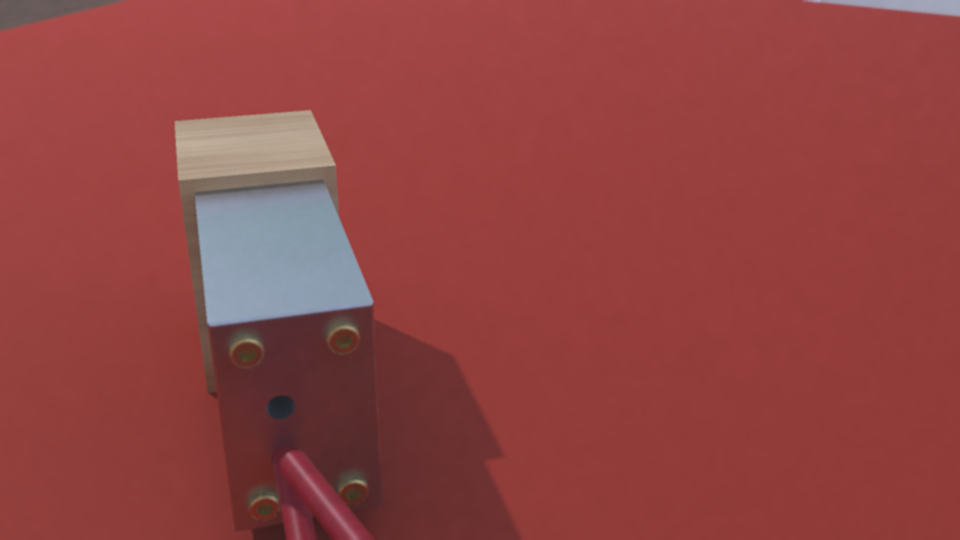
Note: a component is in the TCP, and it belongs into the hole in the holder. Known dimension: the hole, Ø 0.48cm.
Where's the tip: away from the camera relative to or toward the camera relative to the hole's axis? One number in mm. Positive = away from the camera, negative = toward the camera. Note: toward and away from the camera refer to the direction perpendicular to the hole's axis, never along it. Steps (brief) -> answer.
Tip at [291, 461], hole at [280, 407]
Gap along the axis ≈ 13.7 mm
Pushed straight in, it lands at [281, 413]
Its miss has a component of 5.9 px away from the camera
Scale that way ≈ 4.94 px/mm
Offset = 5.9 / 4.94 = 1.2 mm
=> 1.2
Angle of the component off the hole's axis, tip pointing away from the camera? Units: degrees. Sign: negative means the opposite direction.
-2
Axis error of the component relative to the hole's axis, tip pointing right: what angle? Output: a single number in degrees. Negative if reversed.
-17
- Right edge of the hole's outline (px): [295, 404]
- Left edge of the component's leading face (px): [278, 467]
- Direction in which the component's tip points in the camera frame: [-0.56, -0.38, 0.74]
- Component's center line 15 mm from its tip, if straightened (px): [303, 523]
